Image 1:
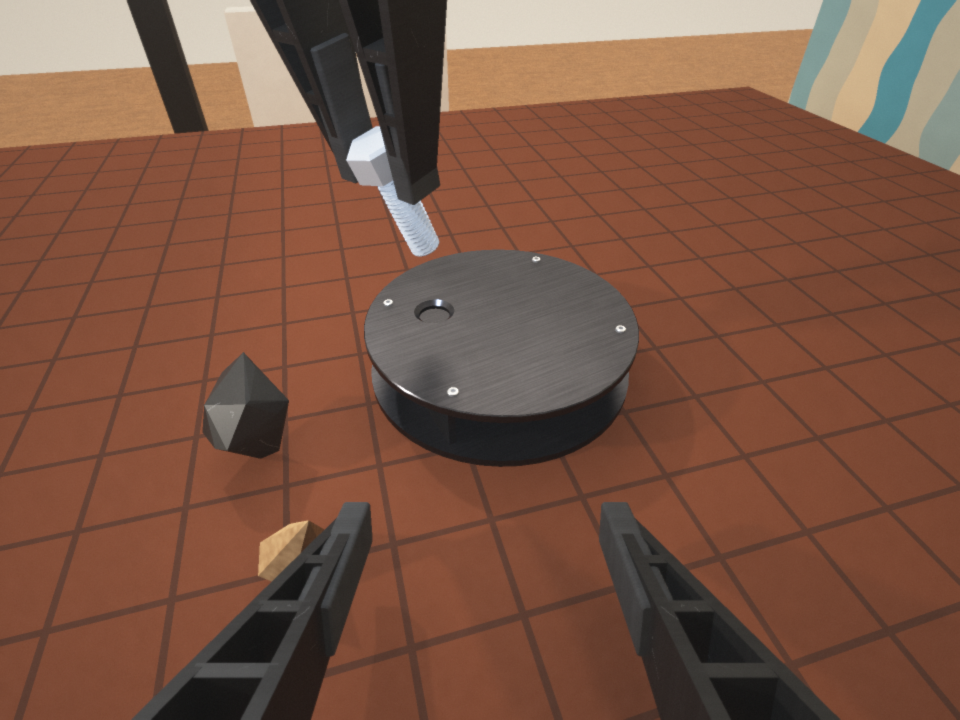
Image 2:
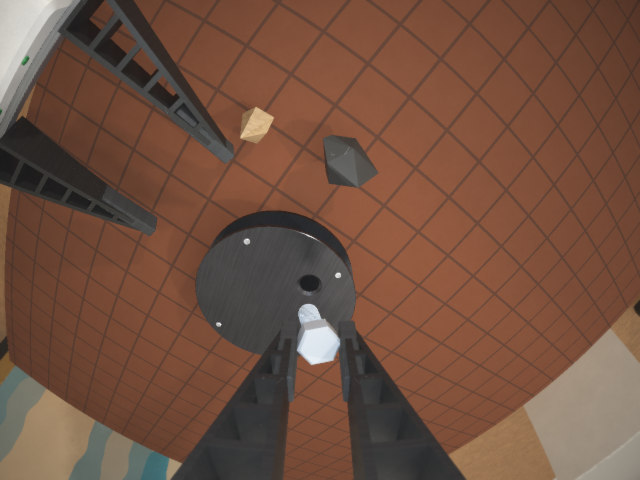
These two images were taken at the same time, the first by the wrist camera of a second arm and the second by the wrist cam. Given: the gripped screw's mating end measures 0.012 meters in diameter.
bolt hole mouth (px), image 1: (434, 311)
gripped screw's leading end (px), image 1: (425, 246)
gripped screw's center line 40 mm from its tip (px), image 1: (380, 155)
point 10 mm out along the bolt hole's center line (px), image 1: (432, 291)
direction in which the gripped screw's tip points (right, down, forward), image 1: [0.30, 0.61, 0.73]
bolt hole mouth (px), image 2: (309, 285)
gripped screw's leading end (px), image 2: (308, 312)
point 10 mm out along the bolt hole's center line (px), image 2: (308, 293)
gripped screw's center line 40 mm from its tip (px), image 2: (318, 342)
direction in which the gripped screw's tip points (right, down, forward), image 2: [-0.15, -0.14, 0.98]
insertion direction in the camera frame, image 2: [0.00, -0.44, 0.90]
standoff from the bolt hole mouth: 31.8 mm
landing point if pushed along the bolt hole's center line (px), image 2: (309, 282)
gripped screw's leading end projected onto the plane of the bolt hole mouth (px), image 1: (430, 313)
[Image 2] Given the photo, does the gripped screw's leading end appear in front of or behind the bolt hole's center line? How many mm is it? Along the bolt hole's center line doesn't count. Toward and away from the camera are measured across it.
in front, 2.1 mm
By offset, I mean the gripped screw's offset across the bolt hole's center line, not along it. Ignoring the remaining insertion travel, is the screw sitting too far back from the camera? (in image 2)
No.
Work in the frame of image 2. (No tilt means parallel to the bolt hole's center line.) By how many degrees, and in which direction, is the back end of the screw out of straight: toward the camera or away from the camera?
18°, toward the camera
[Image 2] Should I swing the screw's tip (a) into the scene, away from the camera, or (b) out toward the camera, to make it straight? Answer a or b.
b
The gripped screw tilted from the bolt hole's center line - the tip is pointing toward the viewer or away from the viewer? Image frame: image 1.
away
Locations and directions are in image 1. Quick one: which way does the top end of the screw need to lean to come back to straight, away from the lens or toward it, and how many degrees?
Away from the lens, 7°
